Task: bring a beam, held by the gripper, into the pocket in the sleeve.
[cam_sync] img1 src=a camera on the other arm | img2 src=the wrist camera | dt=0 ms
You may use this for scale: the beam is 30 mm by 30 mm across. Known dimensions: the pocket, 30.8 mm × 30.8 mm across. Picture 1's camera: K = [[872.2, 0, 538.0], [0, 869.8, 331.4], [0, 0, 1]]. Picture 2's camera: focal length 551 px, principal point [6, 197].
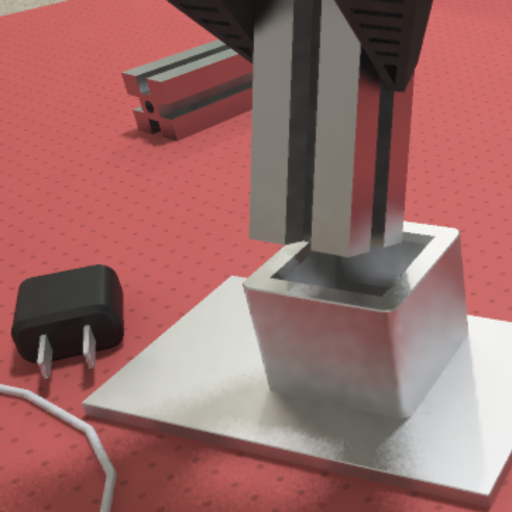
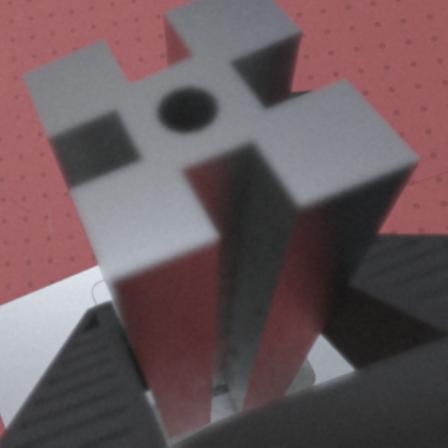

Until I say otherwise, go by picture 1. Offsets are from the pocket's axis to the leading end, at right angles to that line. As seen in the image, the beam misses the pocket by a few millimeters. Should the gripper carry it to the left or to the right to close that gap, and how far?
To the right, 7 mm
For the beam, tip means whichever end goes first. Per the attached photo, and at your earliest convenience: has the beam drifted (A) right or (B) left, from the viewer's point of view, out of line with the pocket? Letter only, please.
B
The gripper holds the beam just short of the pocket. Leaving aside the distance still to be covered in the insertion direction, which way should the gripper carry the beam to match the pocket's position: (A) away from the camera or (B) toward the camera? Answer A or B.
A
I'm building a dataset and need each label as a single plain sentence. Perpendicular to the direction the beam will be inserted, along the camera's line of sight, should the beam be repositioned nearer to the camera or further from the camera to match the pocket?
It should be repositioned further from the camera.
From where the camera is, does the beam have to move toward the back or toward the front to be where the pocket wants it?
back
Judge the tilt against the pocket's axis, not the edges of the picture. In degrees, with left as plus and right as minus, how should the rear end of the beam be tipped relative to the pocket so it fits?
+12.7°
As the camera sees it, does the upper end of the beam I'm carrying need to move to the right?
No
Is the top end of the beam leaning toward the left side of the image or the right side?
Right side
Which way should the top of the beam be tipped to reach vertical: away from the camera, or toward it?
toward
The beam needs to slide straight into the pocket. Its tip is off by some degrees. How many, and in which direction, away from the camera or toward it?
16.5 degrees, toward the camera.
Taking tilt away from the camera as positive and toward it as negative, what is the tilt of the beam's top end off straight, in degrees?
+16.5°
